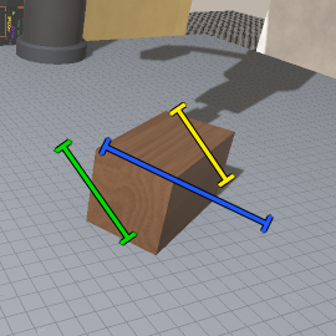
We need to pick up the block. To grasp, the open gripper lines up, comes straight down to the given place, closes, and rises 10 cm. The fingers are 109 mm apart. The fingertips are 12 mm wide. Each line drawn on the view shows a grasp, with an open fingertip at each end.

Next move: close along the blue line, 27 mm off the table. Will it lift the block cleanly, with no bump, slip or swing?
Yes
